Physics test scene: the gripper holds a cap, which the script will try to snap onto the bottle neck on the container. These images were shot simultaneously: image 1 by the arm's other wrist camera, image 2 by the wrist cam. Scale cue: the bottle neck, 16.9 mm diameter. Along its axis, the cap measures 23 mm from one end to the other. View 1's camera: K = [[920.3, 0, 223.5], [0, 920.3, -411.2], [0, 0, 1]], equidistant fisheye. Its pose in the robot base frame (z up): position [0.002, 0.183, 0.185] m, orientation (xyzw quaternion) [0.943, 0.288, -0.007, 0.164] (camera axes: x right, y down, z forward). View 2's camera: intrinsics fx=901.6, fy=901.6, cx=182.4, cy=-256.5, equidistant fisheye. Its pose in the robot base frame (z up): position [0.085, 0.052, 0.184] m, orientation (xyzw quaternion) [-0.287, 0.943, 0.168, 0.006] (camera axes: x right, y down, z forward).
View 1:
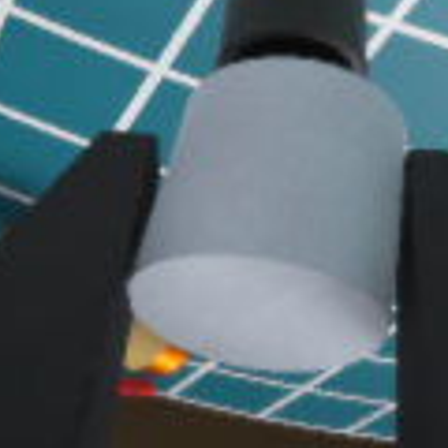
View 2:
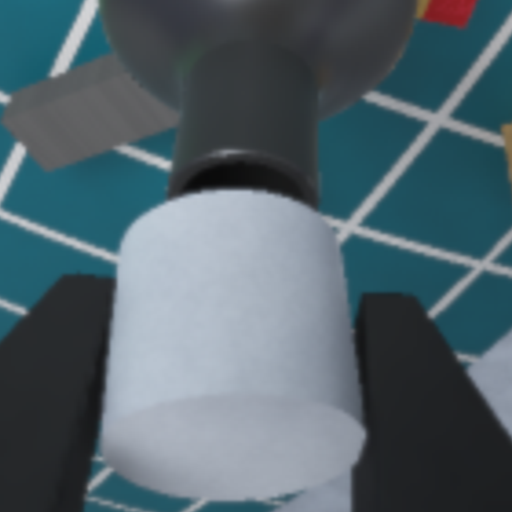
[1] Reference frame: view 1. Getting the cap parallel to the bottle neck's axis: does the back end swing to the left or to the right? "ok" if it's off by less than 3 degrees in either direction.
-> right
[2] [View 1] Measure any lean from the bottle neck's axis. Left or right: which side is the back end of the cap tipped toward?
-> Left
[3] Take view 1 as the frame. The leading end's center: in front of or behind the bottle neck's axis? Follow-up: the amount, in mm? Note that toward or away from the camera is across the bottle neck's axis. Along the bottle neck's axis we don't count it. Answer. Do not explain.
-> 0 mm
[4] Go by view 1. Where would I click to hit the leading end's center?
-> (295, 129)
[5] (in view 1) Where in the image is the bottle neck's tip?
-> (290, 77)
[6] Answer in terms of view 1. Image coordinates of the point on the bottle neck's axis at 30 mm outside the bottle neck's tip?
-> (271, 313)
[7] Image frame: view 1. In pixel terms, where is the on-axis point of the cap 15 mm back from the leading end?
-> (272, 245)
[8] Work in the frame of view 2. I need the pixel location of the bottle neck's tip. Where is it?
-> (242, 204)
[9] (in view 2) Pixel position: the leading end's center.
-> (229, 259)
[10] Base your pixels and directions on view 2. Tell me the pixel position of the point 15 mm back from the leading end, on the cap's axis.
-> (232, 377)
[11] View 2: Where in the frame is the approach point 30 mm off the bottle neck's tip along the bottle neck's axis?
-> (220, 439)
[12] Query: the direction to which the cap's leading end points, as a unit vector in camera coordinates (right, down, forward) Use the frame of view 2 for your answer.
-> [0.02, -0.32, 0.95]
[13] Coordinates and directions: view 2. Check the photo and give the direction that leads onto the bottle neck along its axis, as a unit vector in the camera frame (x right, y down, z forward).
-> [0.11, -0.31, 0.94]
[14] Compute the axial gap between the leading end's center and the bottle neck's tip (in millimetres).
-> 8 mm
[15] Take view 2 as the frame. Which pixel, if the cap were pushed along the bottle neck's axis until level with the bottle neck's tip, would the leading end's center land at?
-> (234, 206)
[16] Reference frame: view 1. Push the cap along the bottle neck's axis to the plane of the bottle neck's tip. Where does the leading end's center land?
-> (298, 75)
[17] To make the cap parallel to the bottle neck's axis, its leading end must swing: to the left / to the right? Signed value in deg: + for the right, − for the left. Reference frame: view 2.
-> 5
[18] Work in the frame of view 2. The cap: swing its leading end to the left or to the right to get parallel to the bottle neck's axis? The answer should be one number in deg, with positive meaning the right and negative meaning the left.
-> 5
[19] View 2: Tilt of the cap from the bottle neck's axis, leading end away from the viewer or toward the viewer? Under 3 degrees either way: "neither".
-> neither
